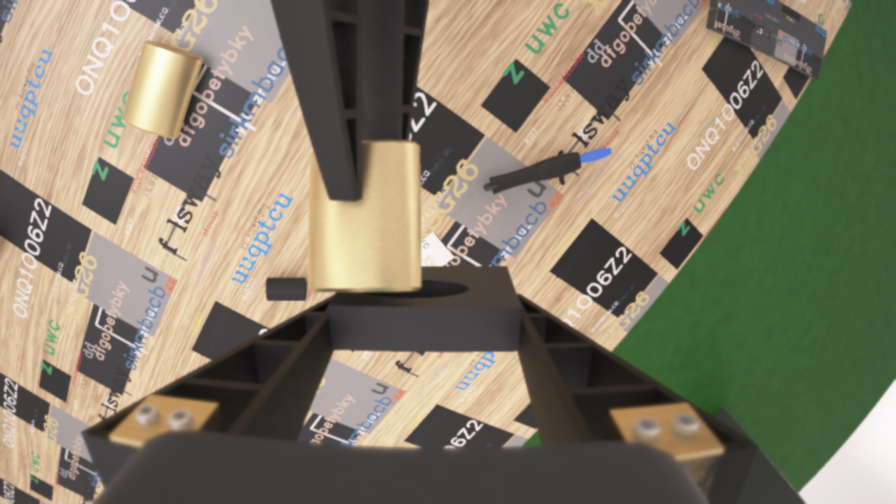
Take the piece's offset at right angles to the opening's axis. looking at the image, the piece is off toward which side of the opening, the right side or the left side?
the left side
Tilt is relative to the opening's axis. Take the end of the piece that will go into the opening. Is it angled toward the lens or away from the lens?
Toward the lens
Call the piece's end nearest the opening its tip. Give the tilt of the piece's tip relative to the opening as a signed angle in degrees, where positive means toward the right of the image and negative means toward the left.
-2°
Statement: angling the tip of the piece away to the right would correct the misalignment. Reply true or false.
true
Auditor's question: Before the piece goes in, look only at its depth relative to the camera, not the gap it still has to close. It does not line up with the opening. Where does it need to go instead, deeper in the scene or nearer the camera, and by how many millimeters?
Deeper in the scene, 8.3 mm
